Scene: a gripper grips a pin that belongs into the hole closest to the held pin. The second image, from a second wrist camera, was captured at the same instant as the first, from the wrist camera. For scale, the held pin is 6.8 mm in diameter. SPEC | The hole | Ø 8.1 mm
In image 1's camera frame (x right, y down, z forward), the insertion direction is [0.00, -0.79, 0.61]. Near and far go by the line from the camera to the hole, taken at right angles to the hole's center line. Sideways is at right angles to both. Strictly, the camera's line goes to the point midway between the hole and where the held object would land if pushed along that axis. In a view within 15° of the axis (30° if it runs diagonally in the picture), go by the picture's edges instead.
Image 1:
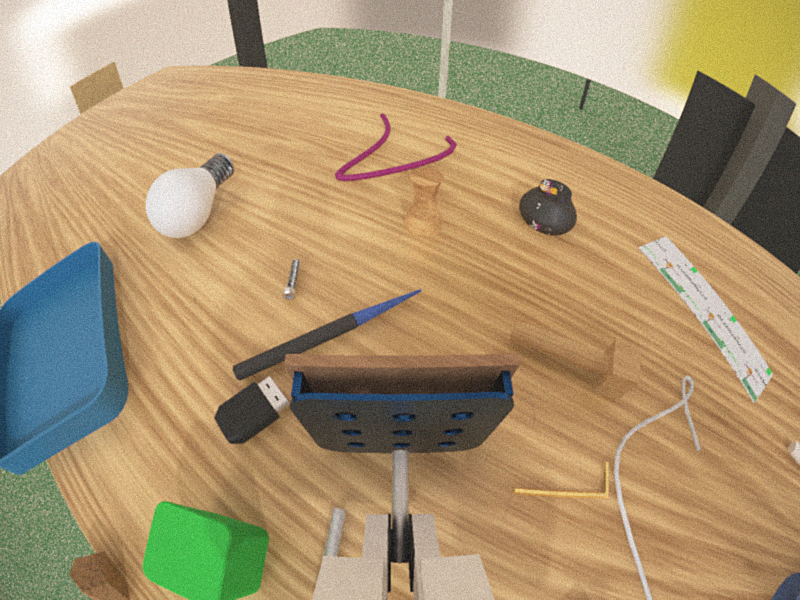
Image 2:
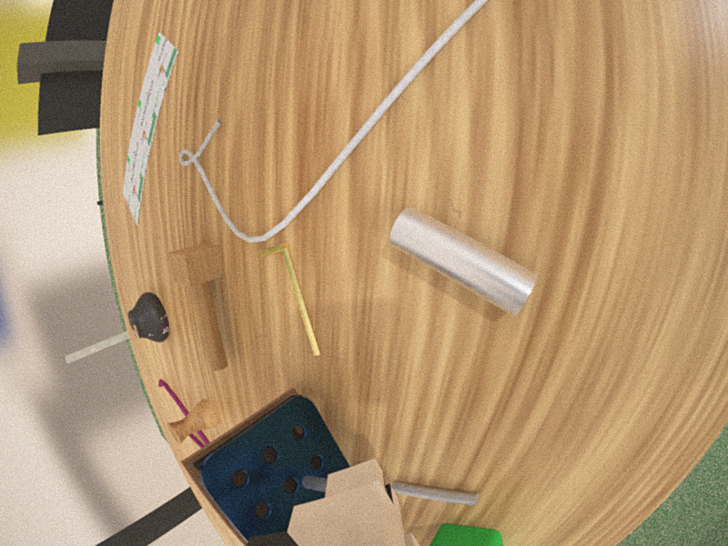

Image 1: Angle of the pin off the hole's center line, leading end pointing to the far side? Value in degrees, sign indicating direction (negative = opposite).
-3

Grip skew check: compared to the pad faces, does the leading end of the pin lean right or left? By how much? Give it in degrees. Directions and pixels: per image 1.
Right, 1°

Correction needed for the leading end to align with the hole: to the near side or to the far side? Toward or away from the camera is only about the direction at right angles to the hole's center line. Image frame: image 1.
Near side

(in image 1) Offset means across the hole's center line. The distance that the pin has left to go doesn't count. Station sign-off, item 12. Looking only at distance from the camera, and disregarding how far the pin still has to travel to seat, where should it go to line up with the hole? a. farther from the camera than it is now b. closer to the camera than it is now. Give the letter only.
b
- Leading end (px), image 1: (400, 451)
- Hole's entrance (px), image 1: (402, 433)
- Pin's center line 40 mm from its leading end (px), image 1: (399, 547)
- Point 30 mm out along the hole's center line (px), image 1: (403, 506)
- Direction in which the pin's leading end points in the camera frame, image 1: [0.02, -0.82, 0.58]
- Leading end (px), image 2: (307, 481)
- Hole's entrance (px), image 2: (291, 485)
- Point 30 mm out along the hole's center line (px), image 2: (331, 495)
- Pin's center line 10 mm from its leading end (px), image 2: (320, 484)
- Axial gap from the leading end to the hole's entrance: 7 mm
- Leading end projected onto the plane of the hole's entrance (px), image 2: (299, 480)
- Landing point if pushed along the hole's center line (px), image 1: (400, 436)

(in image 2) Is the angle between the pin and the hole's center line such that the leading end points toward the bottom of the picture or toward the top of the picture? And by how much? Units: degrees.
Down, 2°

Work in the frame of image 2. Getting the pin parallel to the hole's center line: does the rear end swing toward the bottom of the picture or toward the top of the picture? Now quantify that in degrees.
Down, 2°
